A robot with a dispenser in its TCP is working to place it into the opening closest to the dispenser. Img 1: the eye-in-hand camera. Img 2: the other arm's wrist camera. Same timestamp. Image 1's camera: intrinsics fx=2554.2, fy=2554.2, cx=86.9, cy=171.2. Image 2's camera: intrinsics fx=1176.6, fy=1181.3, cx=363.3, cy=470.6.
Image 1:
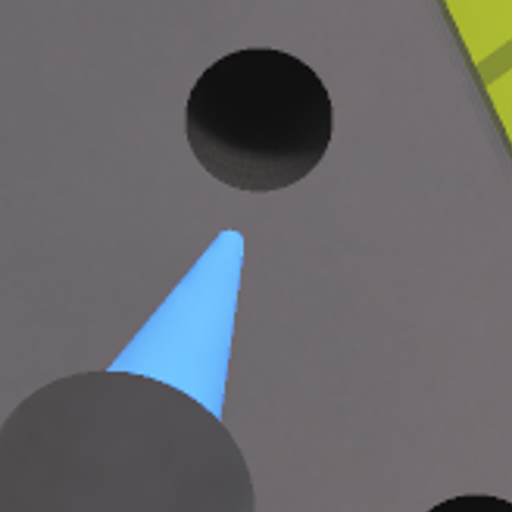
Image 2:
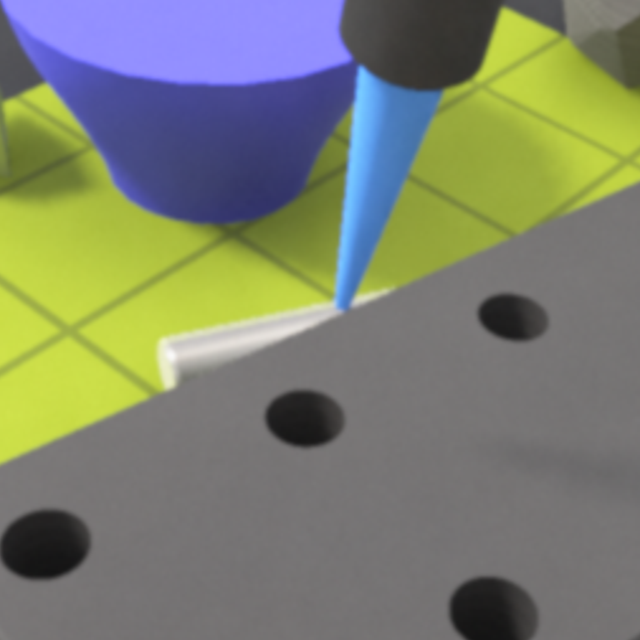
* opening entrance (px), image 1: (258, 120)
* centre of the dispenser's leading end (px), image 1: (230, 243)
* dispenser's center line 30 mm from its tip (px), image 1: (148, 430)
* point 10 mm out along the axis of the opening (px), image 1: (259, 152)
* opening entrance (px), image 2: (305, 418)
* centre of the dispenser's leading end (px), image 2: (342, 305)
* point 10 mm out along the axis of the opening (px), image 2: (308, 364)
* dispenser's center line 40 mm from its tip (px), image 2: (415, 26)
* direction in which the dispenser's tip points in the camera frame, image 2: [-0.19, 0.55, 0.81]
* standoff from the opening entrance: 21.5 mm
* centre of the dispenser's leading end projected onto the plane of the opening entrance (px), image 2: (331, 425)
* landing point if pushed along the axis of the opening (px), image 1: (232, 164)
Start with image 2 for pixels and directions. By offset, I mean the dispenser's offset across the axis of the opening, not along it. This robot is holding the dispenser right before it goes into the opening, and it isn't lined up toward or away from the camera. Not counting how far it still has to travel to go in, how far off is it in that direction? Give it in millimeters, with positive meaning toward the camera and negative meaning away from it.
+1.1 mm
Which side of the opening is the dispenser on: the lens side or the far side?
the lens side
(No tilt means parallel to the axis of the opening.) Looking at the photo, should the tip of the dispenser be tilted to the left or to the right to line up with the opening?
To the right.
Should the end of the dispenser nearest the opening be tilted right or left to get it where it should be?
right
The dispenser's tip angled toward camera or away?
away
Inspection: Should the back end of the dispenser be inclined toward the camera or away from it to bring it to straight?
The back end should be inclined 7.1° away from the camera.
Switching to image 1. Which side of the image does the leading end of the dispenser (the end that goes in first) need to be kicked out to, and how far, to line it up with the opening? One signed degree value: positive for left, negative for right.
8.3°
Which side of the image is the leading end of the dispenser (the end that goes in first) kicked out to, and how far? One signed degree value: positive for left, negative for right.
-8.3°
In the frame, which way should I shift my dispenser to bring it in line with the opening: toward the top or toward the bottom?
top
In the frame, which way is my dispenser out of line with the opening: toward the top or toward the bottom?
bottom
